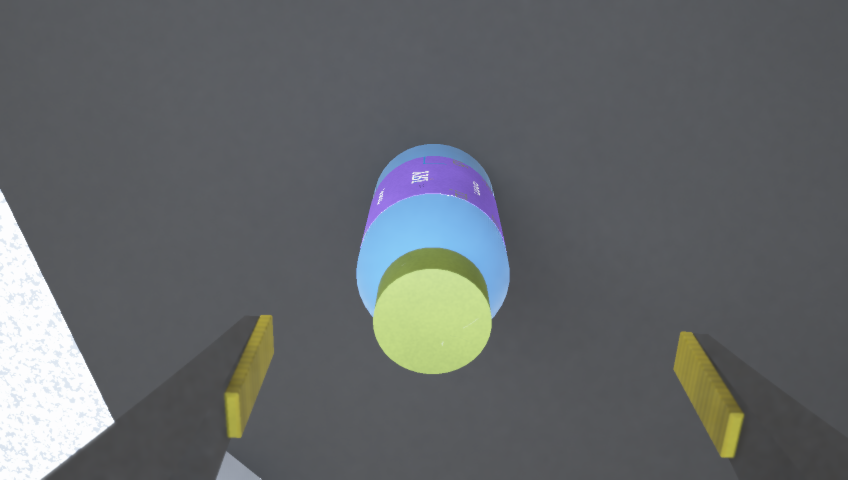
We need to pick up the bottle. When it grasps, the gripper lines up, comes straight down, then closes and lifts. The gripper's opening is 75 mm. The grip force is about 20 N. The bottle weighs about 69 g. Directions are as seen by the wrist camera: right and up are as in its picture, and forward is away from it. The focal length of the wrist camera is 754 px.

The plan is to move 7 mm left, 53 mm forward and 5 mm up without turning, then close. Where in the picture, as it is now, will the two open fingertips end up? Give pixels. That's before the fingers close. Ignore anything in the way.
(285, 288) and (577, 300)

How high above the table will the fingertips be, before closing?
69 mm

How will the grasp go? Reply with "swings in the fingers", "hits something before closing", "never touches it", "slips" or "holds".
holds

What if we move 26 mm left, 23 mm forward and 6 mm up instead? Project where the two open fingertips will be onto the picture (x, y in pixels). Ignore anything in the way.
(177, 292) and (522, 306)

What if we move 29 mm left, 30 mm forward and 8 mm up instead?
(173, 280) and (503, 294)

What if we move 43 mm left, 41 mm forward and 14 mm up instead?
(130, 255) and (441, 268)

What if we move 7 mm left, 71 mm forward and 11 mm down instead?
(299, 340) and (566, 350)
